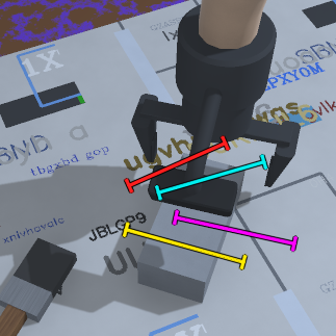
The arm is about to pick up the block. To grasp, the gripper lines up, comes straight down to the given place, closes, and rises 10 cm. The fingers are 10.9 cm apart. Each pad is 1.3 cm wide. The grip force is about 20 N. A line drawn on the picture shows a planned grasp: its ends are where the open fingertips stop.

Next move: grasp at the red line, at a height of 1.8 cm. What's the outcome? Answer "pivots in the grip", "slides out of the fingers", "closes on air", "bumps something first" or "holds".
slides out of the fingers
